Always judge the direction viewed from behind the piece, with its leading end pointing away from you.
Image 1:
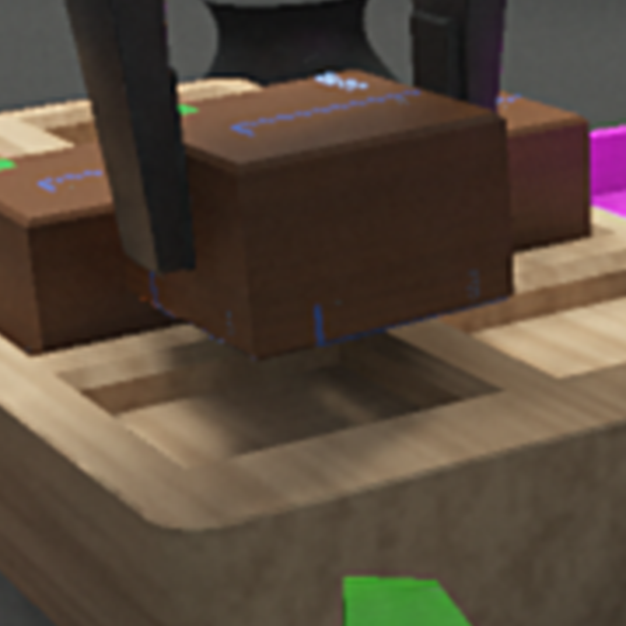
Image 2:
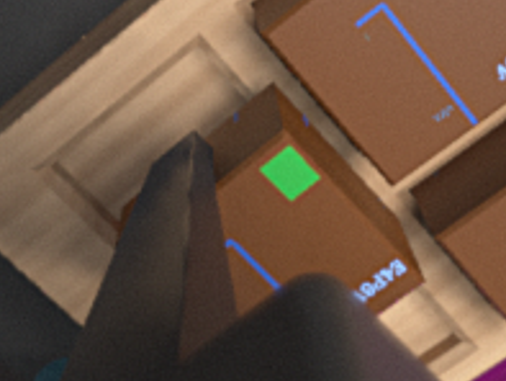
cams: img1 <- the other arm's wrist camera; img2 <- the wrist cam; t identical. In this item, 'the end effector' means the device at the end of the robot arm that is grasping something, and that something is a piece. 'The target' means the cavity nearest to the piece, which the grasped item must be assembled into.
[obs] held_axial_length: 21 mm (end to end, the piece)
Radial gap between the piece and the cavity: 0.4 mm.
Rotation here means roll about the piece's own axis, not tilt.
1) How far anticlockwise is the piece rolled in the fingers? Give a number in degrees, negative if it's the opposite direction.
0
